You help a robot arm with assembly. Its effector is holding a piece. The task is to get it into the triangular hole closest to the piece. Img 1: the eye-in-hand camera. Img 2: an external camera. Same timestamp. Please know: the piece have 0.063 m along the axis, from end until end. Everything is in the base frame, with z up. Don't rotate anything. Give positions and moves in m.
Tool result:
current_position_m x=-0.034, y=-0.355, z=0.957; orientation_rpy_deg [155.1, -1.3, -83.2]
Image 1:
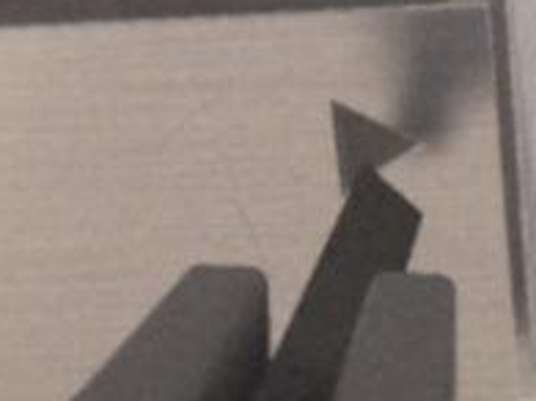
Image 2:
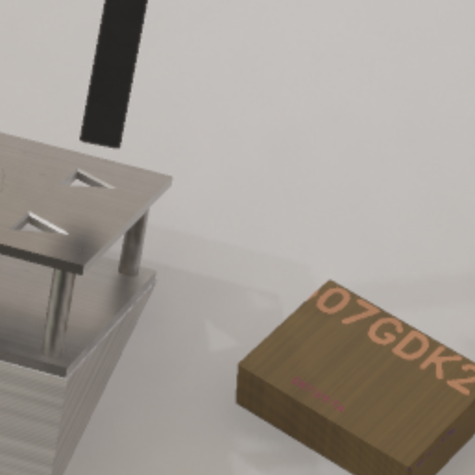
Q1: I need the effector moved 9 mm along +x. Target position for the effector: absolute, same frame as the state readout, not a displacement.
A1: x=-0.025, y=-0.355, z=0.957
